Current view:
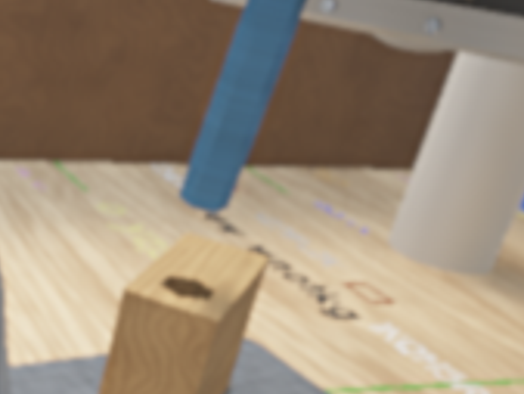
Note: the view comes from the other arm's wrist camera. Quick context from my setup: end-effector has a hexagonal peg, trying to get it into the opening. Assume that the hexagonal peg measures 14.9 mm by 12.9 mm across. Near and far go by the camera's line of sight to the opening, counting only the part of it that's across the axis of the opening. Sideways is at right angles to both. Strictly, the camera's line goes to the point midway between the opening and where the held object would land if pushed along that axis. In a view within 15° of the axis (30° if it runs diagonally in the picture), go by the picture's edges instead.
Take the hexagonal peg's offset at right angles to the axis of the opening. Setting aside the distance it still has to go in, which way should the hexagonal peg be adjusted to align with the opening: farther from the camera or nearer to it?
Nearer

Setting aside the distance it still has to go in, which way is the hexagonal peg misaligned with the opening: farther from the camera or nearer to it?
Farther

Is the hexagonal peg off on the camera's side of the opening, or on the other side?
the other side

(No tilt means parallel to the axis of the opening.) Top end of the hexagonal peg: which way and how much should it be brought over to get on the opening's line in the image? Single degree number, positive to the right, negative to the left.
-4.6°

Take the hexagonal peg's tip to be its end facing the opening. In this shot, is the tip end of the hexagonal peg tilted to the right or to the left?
It's tilted to the left.

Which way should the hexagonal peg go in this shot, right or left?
It should go right.

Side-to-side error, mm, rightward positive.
-2.2 mm
